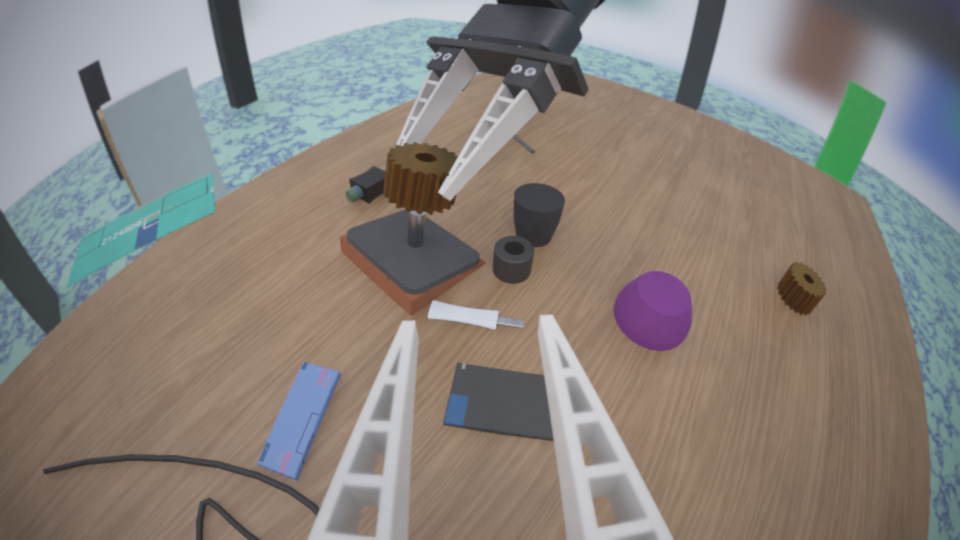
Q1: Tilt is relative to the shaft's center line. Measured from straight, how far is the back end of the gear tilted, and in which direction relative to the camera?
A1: 2.9°, toward the camera
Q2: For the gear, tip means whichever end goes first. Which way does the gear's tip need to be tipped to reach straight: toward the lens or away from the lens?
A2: Toward the lens, by 2.9°.
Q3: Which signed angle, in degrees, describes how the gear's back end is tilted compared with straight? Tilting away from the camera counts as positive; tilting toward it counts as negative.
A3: -2.9°
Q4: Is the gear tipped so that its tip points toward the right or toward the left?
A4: Its tip points toward the left.
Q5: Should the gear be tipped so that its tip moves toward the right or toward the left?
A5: Its tip should move toward the right.
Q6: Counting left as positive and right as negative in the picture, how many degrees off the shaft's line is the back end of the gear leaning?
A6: -3.0°
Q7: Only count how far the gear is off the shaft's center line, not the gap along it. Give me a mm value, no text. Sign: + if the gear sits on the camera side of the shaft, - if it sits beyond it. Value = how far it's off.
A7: 28.8
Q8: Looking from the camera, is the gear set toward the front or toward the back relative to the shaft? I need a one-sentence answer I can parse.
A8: It is set toward the front.
